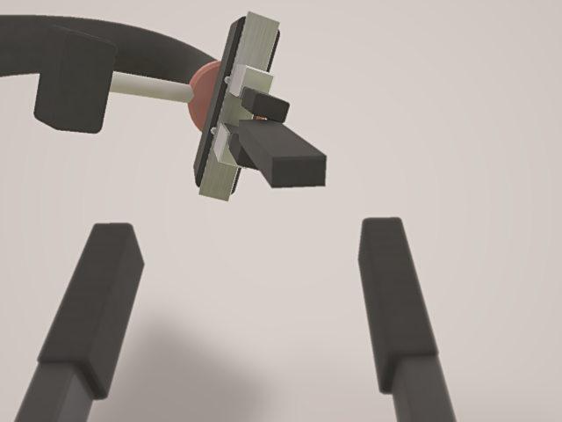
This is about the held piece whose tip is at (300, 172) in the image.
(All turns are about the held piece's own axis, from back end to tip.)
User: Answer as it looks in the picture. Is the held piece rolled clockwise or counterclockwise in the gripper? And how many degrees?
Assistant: 16° counterclockwise
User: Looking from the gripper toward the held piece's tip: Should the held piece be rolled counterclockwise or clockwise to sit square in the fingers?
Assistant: Counterclockwise
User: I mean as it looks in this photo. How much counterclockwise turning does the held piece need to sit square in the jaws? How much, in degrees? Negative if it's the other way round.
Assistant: -16
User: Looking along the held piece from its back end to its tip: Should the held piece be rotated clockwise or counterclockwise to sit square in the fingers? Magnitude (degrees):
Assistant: 16° counterclockwise
